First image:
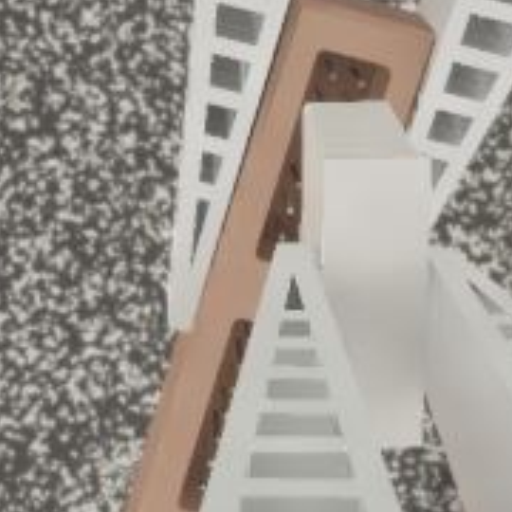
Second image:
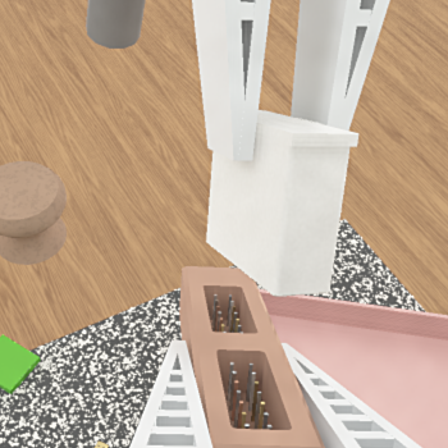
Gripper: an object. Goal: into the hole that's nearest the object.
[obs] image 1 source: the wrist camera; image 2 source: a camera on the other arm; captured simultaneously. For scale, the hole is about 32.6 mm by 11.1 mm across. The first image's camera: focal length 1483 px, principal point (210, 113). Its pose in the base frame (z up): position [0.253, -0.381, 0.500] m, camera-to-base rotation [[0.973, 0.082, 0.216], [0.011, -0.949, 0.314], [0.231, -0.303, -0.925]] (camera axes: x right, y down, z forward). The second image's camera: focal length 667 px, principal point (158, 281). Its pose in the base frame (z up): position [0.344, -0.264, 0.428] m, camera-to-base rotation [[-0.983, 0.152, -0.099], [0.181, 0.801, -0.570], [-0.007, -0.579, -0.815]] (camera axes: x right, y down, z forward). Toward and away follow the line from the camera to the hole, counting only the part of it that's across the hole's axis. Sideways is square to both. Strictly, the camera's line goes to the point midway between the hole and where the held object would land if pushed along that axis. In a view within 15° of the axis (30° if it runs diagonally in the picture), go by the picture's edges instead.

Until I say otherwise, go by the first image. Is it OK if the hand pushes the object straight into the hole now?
Not yet. Twist the object 16 deg clockwise, as seen from its rear end. Then guide it straight in.
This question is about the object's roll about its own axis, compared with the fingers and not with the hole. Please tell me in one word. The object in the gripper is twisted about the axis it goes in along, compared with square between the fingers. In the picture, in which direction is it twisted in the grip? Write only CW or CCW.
CCW
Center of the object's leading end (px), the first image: (344, 225)
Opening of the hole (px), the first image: (322, 164)
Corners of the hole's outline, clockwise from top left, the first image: (318, 47), (393, 68), (325, 277), (253, 258)
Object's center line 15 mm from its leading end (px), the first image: (360, 268)
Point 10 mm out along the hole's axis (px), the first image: (330, 186)
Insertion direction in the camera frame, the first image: [-0.04, -0.26, 0.96]
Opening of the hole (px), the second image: (249, 385)
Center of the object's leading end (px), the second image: (261, 265)
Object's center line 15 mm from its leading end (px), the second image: (269, 186)
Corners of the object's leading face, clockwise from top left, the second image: (204, 242), (252, 239), (331, 293), (273, 297)
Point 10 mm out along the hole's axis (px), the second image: (254, 340)
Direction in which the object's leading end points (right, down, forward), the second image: [-0.05, 0.94, 0.34]
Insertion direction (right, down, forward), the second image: [-0.04, 0.94, 0.34]
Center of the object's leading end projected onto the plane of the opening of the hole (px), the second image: (249, 385)
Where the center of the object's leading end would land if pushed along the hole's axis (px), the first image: (322, 164)
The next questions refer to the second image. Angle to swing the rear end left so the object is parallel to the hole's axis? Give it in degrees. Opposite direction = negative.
0
